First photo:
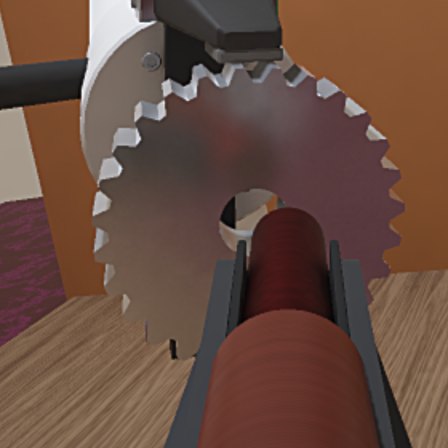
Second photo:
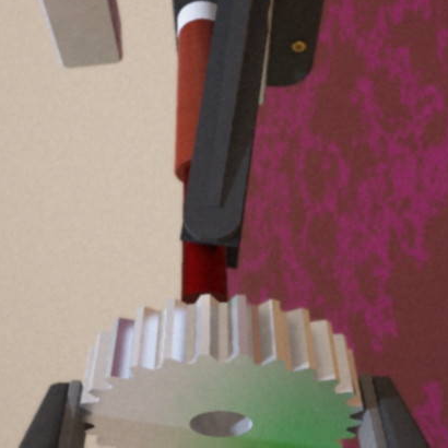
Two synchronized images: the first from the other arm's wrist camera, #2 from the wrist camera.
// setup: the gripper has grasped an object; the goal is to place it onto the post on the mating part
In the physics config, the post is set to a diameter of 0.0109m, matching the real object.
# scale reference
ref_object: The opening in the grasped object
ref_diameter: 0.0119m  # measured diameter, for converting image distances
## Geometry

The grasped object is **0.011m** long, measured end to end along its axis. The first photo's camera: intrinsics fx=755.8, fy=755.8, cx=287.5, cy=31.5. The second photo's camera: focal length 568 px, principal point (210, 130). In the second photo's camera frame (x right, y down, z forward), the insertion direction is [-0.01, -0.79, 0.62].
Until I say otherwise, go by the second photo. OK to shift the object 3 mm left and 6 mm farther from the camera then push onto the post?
No. Tilt the object's tail end 11.0 deg farther from the camera, pivoting on its leading end. Then make that move, and slide it straight on.
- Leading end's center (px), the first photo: (254, 222)
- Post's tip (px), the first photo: (288, 242)
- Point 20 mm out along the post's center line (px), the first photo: (288, 197)
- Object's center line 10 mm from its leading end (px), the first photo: (246, 201)
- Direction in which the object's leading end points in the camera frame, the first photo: [0.19, 0.14, -0.97]
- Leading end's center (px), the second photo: (220, 368)
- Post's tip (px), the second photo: (204, 300)
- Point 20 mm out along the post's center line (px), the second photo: (205, 393)
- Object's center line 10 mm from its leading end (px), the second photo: (220, 419)
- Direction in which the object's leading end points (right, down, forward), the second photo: [0.01, -0.65, 0.76]
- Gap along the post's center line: 17 mm
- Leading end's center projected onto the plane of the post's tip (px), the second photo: (218, 290)
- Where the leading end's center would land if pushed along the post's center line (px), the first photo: (249, 264)
